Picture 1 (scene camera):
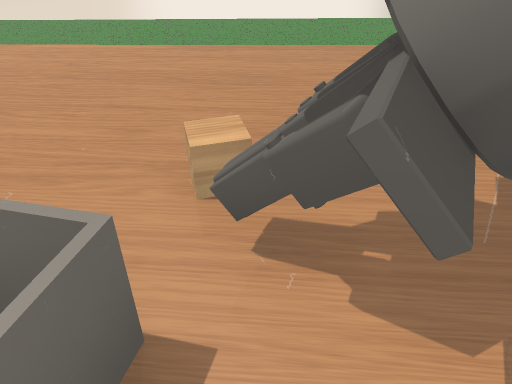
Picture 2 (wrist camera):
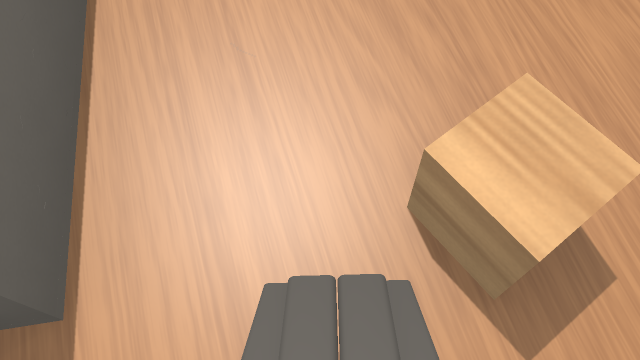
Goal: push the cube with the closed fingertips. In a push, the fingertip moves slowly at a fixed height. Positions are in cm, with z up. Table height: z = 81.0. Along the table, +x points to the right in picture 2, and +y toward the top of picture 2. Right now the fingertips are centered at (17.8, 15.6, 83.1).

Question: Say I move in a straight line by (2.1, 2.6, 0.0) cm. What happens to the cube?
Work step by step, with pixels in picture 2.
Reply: The push goes from (337, 322) to (455, 171).
In picture 2, it goes mostly up.
The center of mass is at (509, 190). Projected to the push's height, it's at (524, 170).
The push's line passes left of the center of mass.
Pushing up, left of the center of mass, turns it clockwise.
Answer: It slides, and turns clockwise by about 20° (seen from above).

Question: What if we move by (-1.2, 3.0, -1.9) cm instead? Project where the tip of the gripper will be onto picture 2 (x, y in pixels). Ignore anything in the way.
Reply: (279, 198)

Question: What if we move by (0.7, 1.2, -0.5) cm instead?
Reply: (377, 255)
